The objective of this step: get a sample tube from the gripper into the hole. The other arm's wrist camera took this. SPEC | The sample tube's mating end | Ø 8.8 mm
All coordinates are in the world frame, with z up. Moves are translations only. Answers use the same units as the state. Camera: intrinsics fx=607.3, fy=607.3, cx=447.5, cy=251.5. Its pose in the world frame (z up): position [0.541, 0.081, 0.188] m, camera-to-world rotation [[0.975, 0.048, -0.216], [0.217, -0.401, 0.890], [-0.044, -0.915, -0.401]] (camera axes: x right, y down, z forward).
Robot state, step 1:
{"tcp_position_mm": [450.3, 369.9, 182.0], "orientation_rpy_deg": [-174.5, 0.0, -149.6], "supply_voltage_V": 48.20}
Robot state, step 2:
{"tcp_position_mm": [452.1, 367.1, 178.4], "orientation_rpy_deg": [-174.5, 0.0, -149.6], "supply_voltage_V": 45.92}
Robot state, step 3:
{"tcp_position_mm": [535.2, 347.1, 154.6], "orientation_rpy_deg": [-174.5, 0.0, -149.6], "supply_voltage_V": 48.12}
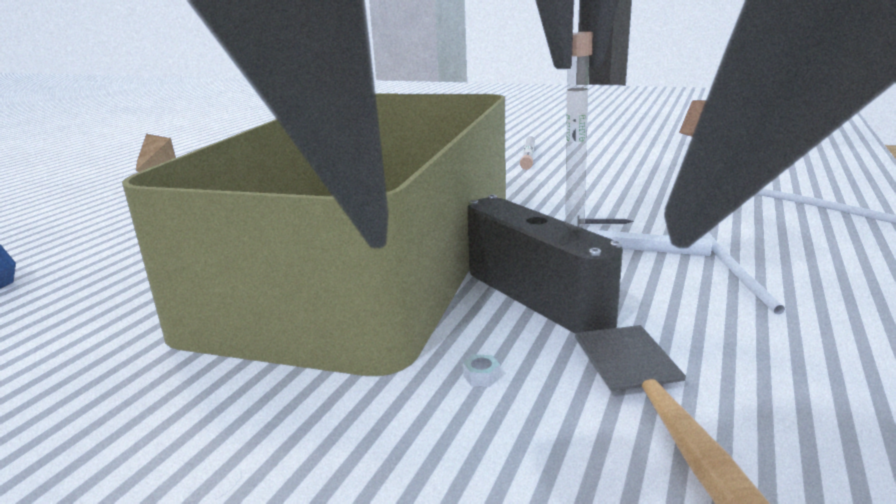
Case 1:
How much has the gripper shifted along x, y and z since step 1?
[84.9, -22.8, -27.4]
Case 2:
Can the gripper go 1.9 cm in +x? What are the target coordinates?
[554.2, 347.1, 154.6]
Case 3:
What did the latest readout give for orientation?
[-174.5, 0.0, -149.6]
